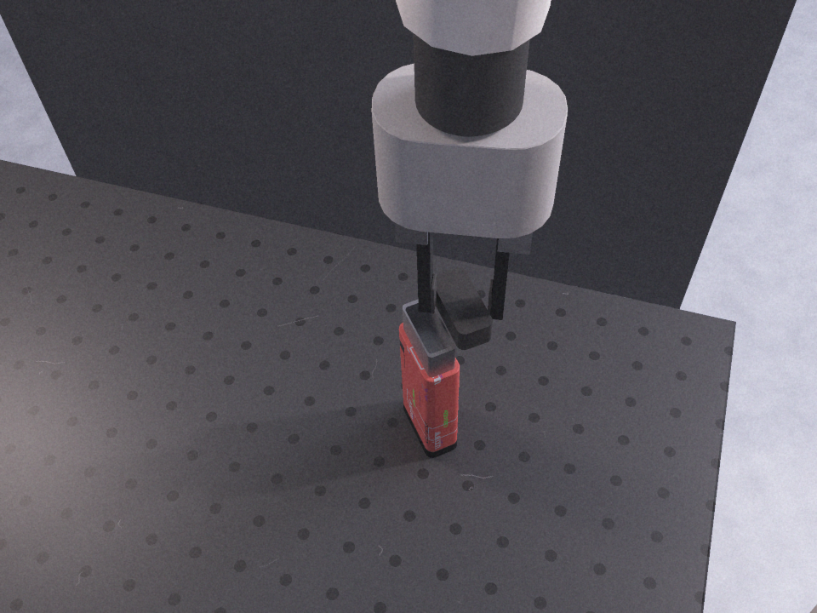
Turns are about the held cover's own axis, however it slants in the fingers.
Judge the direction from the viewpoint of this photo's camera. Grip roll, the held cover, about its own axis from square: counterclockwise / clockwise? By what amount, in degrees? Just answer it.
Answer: counterclockwise, 30°

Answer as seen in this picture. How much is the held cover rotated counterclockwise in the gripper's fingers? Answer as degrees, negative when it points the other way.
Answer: 30

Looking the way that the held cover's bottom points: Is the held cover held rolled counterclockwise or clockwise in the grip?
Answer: counterclockwise
